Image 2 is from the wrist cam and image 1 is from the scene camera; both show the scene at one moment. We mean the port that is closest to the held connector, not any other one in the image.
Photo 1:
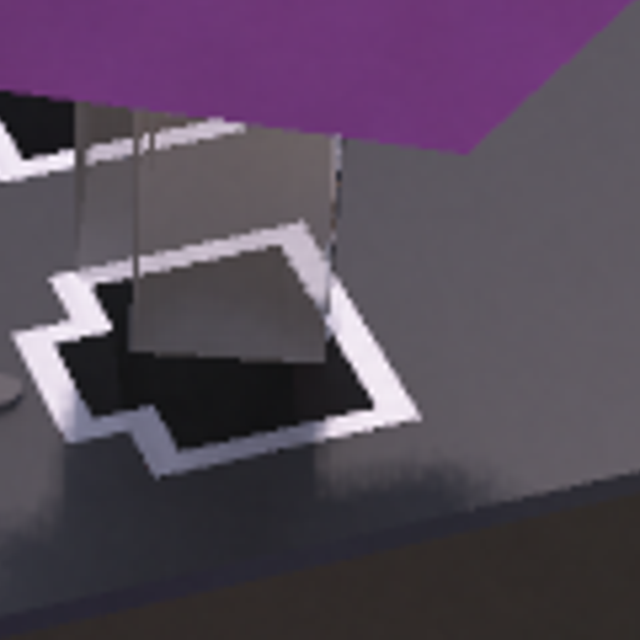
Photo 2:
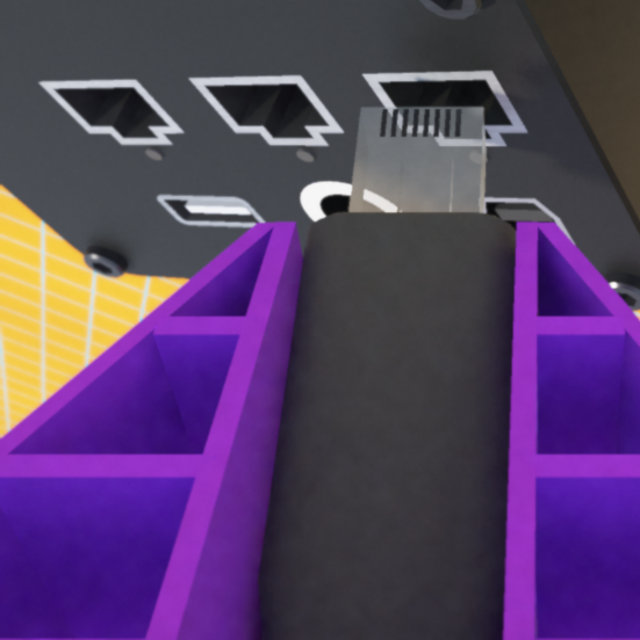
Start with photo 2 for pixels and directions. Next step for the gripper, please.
Tilt the held connector's rear end 13 degrees to the left and 11 degrees away from the viewer, pivoting on its tip. Roll it 20 degrees anticlockwise, as seen from its rear end. Move the held connector 1.0 mm to the right. Then push it straight in.

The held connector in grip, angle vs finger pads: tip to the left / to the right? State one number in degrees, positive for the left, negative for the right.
0

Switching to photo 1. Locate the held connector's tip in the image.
(239, 240)

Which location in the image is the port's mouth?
(230, 347)

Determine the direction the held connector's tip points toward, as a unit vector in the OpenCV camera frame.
[-0.03, 0.66, 0.75]

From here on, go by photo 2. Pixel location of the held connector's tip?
(424, 128)

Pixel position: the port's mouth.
(445, 103)

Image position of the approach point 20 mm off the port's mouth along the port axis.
(378, 275)

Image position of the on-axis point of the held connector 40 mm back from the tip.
(396, 510)

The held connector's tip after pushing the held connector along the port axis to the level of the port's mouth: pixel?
(437, 98)

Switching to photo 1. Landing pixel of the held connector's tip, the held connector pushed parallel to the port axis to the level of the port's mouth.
(248, 333)

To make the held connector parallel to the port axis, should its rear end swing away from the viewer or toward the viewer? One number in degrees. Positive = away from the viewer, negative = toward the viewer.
16
